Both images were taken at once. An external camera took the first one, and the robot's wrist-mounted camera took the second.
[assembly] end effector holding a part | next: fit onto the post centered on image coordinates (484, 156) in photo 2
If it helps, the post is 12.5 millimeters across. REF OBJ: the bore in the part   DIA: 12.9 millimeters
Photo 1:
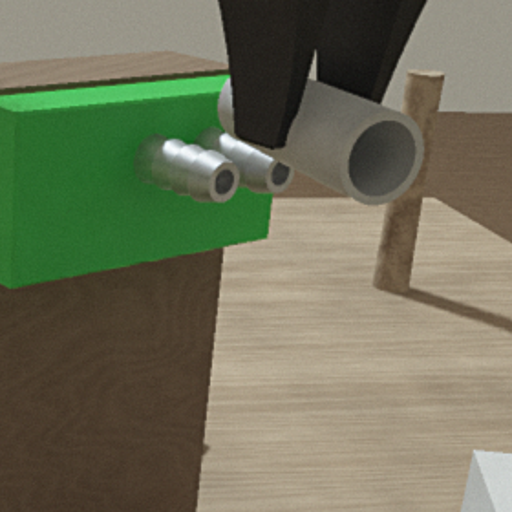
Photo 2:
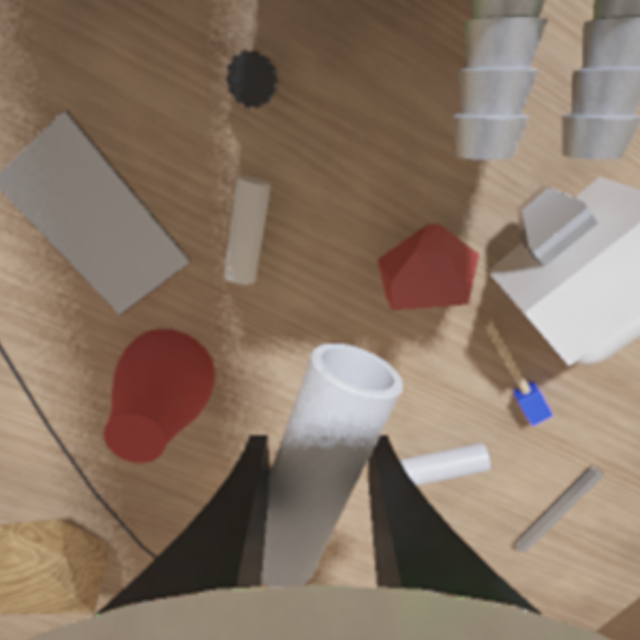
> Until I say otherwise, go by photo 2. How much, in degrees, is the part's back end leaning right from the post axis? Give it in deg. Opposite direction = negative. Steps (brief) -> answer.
Leading end at (358, 368)
30 mm back along its center line: (304, 497)
If it were straight, that would be at (351, 503)
The difference has a component of 46.3 px left
At about 5.07 px/mm, that's 46.3 / 5.07 = 9.1 mm
Its back end leans asin(9.1 / 30) = 18° that way, so its leading end points right
Answer: -18
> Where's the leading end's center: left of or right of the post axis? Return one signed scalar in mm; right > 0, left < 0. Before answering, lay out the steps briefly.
Leading end at (358, 368), post at (484, 156)
Gap along the axis ≈ 28.8 mm
Pushed straight on, it lands at (367, 179)
Its miss has a component of 112.5 px left
Scale that way ≈ 6.55 px/mm
Offset = 112.5 / 6.55 = 17.2 mm
Answer: -17.2
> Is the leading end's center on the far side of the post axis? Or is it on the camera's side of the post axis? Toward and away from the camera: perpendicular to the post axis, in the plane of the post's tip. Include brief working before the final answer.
Photo 2: leading end at (358, 368), post at (484, 156)
Photo 1: leading end at (253, 102), post at (224, 182)
Let g be the gap along the axis, d the offset away from photo 2's camera, and s the offset to the right in photo 2
s ≈ -17.2 mm
In photo 2 it looks 31.9 mm out along the axis: 0.99 g - 0.11 d - 0.01 s = 31.9
In photo 1 it looks -16.5 mm across the axis (down is positive): 0.86 d - 0.51 s = -16.5
Solving: g = 28.8 mm, d = -29.4 mm
Answer: Camera's side
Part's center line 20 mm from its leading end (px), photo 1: (301, 123)
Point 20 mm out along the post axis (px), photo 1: (285, 202)
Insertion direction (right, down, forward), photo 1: [-0.59, -0.37, 0.71]
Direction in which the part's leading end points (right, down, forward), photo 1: [-0.32, -0.43, 0.85]
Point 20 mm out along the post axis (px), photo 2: (466, 268)
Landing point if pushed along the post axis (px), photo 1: (159, 78)
